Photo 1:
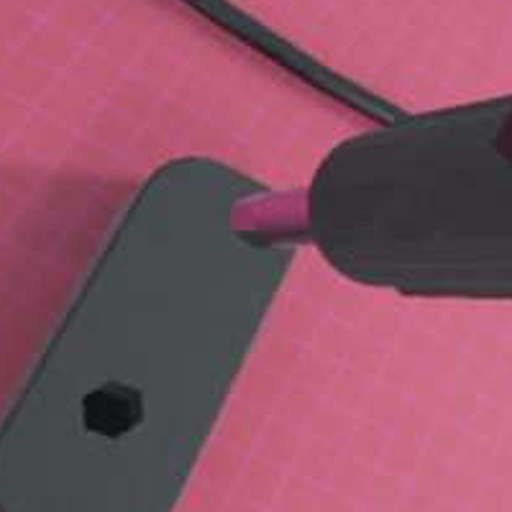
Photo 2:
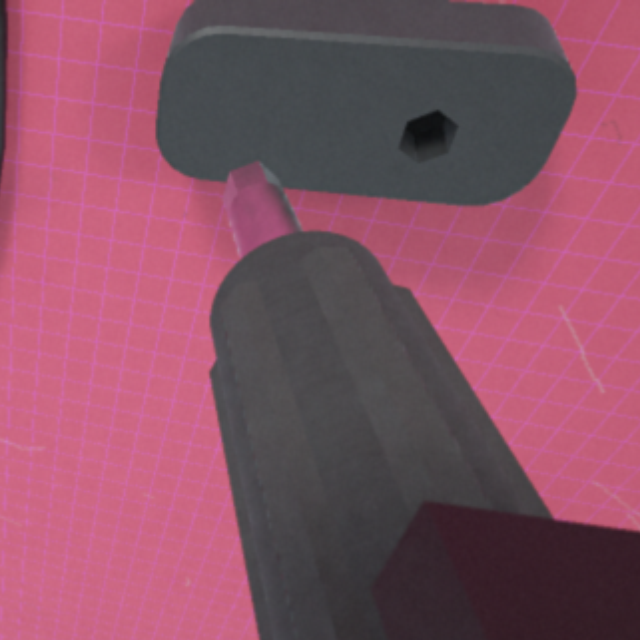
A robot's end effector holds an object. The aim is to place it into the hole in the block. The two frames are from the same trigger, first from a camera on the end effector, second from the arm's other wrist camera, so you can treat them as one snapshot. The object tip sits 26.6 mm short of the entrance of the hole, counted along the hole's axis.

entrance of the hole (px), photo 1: (113, 409)
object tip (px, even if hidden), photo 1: (255, 220)
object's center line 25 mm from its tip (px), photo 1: (326, 214)
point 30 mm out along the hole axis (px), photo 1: (164, 383)
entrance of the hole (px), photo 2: (427, 137)
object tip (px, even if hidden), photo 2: (249, 187)
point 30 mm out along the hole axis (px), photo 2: (443, 228)
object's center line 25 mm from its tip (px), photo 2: (274, 254)
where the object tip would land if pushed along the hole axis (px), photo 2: (258, 113)
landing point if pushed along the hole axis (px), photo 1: (205, 258)
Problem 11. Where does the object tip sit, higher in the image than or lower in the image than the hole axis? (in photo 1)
higher
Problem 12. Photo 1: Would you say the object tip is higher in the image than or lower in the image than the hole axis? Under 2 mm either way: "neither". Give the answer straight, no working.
higher
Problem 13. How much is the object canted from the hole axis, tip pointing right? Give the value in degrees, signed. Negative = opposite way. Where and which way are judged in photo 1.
-6
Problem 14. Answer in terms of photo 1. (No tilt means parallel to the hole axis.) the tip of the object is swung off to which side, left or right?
left
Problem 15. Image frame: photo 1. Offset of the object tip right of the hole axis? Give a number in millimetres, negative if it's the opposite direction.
9.5
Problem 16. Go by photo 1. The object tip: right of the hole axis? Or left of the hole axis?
right
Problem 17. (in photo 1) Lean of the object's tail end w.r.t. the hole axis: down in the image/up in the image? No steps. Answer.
down
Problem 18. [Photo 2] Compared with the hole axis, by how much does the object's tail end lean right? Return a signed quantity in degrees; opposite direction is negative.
12
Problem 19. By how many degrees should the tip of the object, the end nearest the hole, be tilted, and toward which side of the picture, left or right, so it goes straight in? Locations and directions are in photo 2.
12° to the right
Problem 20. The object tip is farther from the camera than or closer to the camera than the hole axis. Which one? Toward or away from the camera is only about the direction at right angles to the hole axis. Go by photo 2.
closer
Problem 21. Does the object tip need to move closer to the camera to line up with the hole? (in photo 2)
no
